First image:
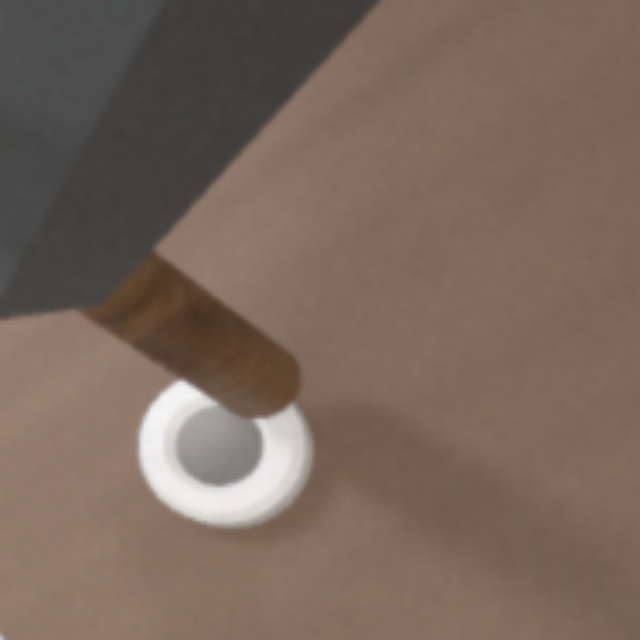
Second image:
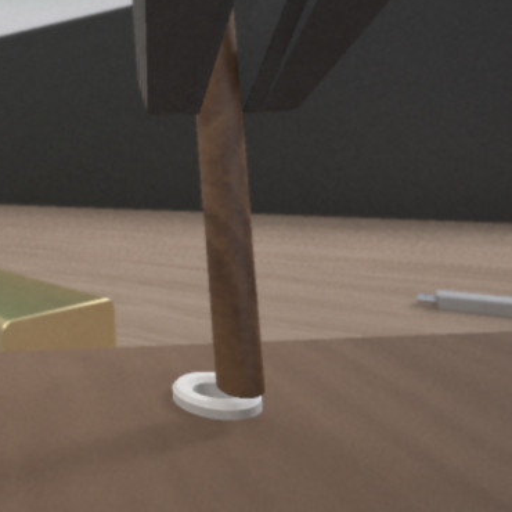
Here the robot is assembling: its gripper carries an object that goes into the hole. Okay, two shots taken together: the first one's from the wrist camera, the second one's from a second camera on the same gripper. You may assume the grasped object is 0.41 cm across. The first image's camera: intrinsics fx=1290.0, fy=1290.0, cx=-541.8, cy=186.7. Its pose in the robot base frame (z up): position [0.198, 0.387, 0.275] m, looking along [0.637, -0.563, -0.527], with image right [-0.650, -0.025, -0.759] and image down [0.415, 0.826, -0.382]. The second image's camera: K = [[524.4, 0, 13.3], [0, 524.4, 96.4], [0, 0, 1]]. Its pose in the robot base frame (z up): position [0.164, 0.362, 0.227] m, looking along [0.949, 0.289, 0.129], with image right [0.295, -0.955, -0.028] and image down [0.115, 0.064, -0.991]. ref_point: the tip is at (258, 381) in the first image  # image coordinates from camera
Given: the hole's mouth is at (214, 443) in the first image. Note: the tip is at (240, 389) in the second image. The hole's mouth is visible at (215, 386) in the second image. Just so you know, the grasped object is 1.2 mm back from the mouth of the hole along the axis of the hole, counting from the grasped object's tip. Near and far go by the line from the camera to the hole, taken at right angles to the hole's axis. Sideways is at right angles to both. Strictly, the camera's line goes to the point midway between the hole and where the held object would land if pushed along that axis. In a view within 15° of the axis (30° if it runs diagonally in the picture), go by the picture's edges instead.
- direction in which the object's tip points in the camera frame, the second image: [0.03, 0.99, -0.13]
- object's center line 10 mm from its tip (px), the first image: (164, 315)
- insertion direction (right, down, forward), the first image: [0.76, 0.38, 0.53]
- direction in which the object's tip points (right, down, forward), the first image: [0.76, 0.38, 0.53]
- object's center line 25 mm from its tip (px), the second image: (218, 111)
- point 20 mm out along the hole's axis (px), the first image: (5, 314)
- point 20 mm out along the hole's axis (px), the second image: (200, 176)

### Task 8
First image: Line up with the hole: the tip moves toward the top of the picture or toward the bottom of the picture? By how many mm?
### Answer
down, 2 mm
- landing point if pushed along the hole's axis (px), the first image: (268, 388)
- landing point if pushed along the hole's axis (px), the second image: (241, 403)
